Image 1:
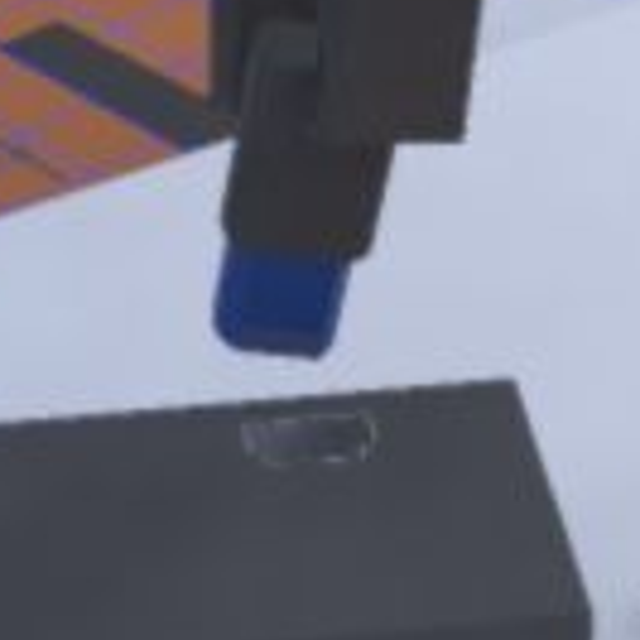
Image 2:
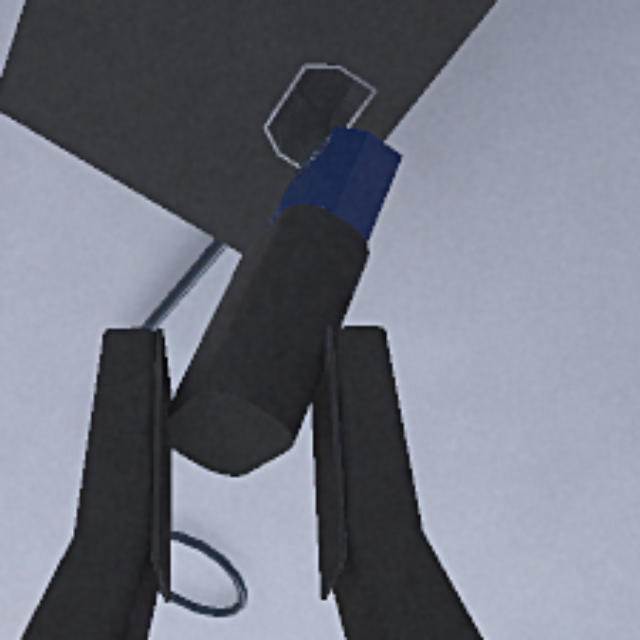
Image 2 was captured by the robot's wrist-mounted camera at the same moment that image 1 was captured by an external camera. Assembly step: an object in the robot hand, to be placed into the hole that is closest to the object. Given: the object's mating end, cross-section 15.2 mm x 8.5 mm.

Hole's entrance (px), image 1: (310, 439)
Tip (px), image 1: (273, 338)
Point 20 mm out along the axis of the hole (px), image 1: (308, 304)
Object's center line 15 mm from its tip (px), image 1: (294, 236)
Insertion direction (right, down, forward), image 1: [-0.01, 0.77, 0.64]
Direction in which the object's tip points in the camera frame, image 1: [-0.21, 0.76, 0.62]
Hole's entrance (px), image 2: (313, 116)
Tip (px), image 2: (342, 168)
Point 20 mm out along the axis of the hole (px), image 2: (281, 205)
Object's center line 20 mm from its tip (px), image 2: (289, 287)
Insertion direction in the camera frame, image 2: [0.25, -0.75, 0.61]
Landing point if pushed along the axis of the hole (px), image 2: (358, 114)
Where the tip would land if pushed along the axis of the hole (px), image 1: (274, 420)

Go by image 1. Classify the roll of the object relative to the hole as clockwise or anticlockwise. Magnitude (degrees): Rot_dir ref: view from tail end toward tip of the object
2° clockwise

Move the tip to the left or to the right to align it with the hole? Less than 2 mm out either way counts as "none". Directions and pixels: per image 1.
Right

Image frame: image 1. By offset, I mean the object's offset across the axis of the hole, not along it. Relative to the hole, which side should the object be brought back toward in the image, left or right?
Right

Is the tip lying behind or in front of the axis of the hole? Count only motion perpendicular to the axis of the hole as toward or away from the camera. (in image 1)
Behind

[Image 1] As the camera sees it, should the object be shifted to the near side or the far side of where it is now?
the near side

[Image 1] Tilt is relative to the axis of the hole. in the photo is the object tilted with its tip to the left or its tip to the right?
left

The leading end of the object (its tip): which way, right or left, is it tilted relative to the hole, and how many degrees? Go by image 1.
Left, 11°
